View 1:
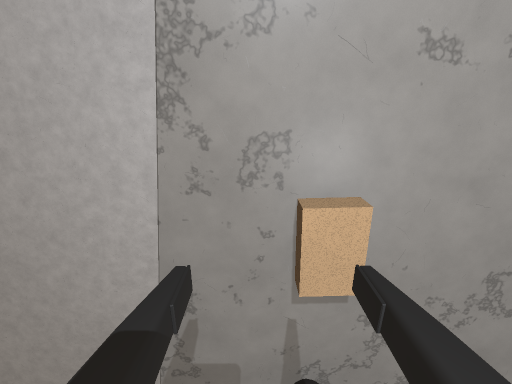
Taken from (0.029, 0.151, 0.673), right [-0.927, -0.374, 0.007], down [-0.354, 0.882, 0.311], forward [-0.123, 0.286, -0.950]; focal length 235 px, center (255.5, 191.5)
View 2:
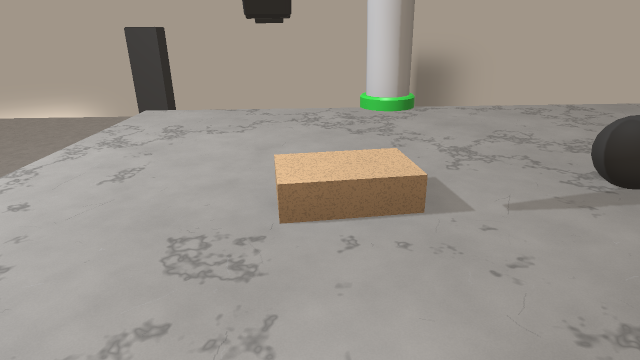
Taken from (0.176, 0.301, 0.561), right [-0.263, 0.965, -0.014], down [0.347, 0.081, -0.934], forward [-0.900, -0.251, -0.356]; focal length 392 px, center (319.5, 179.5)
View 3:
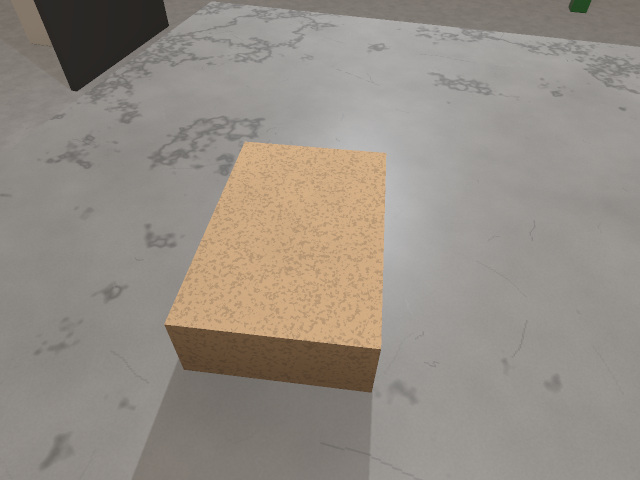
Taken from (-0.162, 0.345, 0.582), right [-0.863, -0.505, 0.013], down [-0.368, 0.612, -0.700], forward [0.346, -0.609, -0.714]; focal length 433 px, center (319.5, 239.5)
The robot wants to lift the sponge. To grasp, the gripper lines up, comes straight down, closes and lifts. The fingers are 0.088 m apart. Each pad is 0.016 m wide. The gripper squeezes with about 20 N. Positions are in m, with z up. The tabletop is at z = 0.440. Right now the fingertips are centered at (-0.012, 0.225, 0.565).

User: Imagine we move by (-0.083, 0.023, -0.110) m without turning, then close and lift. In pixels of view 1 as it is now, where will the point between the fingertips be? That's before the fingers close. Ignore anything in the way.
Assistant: (328, 250)

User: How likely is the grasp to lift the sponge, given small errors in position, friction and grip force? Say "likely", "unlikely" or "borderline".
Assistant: likely
